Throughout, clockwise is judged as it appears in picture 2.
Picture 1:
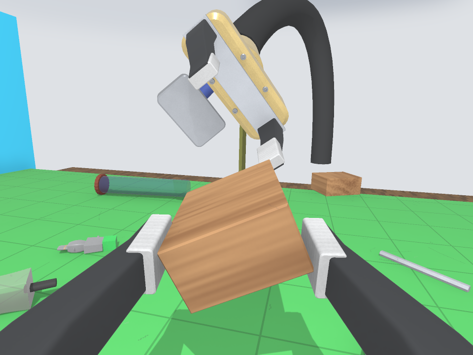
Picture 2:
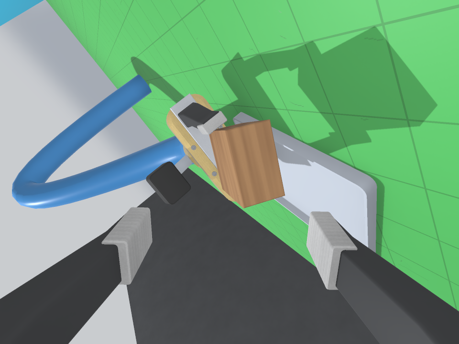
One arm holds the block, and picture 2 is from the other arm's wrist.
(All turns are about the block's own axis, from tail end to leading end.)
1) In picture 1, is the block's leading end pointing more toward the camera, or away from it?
away

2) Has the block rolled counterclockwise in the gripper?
no
